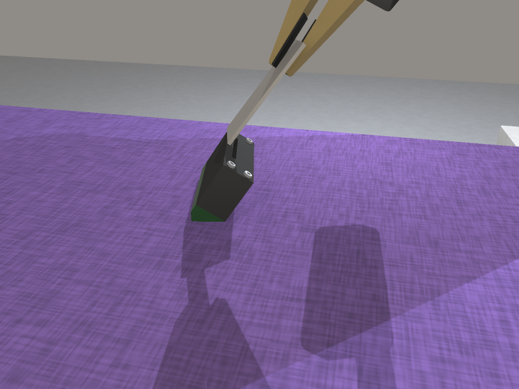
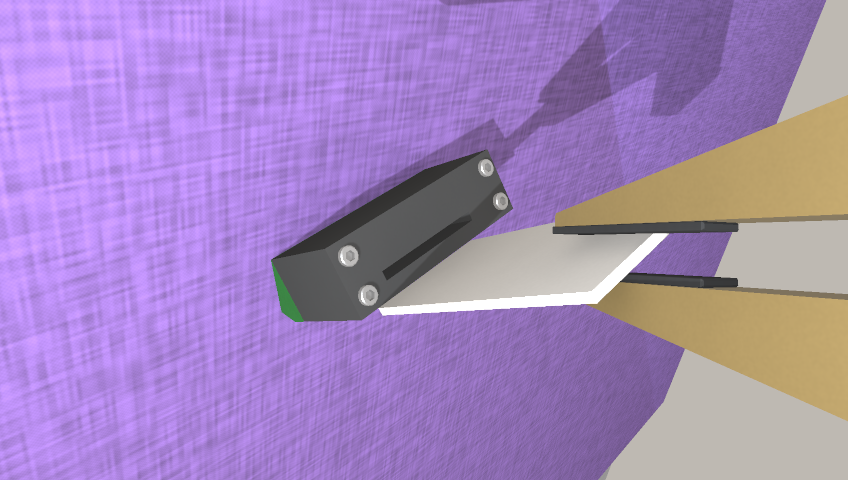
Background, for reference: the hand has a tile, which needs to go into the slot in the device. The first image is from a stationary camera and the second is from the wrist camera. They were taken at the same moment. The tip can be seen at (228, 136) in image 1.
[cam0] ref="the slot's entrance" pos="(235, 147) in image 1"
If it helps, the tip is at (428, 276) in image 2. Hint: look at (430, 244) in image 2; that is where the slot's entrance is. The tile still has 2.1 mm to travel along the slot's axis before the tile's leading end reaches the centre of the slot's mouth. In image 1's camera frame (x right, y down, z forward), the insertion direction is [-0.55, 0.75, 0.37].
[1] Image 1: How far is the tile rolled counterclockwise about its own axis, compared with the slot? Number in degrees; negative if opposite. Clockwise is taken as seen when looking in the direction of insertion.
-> 1

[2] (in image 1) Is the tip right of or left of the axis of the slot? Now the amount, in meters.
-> left, 0.0091 m

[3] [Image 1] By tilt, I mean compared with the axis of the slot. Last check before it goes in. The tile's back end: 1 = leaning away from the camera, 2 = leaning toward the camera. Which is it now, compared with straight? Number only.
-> 1

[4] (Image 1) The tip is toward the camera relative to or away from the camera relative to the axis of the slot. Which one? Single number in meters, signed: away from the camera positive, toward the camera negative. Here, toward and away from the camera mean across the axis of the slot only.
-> 0.0066

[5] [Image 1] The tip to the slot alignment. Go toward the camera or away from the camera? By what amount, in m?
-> toward, 0.0066 m

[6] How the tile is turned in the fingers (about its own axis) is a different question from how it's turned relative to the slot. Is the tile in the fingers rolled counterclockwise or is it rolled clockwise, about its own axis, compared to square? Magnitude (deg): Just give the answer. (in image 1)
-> counterclockwise, 31°
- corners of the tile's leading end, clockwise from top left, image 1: (226, 128), (229, 130), (230, 145), (227, 143)
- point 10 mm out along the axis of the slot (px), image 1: (242, 137)
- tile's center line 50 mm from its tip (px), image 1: (267, 83)
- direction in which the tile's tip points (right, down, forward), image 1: [-0.61, 0.75, 0.27]
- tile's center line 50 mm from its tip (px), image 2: (530, 260)
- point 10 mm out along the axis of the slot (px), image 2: (449, 240)
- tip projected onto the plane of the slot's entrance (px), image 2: (424, 276)
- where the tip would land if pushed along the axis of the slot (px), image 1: (226, 138)

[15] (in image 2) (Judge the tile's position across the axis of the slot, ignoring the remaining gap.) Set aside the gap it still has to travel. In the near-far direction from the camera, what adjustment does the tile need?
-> Move it farther from the camera.
